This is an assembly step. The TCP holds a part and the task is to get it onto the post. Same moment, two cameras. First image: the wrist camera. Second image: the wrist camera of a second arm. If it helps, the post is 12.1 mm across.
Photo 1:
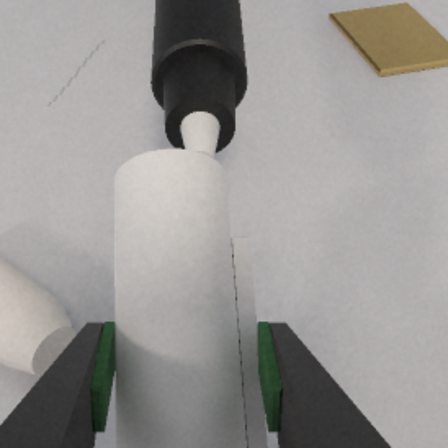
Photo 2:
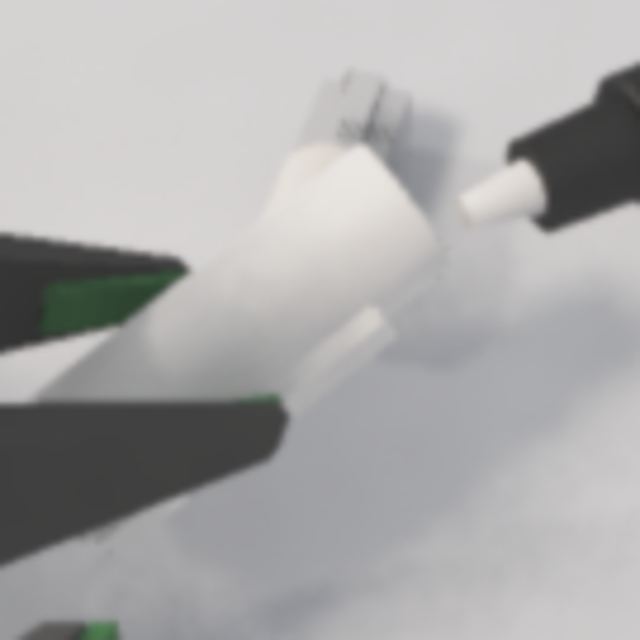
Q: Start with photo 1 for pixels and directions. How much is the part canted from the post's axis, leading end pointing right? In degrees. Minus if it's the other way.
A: -2
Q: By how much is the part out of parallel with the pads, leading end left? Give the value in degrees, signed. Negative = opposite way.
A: 2
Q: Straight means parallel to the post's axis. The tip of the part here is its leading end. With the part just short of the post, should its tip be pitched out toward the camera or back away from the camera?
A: Back away from the camera
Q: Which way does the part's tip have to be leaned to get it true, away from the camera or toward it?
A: Away
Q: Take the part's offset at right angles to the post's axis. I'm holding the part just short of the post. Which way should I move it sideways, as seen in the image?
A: Right.
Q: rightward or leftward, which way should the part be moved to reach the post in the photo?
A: rightward
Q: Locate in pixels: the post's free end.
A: (200, 160)
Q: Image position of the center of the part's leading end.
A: (170, 178)
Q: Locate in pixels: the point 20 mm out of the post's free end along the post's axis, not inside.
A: (202, 255)
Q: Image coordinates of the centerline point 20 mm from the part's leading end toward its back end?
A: (175, 308)
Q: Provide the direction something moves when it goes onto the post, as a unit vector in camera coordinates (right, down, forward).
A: [0.00, -0.69, 0.72]
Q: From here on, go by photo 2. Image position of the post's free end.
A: (464, 215)
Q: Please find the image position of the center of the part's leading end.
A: (408, 203)
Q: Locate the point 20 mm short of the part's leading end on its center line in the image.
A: (258, 319)
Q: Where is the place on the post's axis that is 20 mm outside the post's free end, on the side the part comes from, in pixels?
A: (292, 286)
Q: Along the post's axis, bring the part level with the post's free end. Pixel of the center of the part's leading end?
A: (443, 189)
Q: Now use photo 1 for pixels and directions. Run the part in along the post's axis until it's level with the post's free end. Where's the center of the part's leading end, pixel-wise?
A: (170, 160)
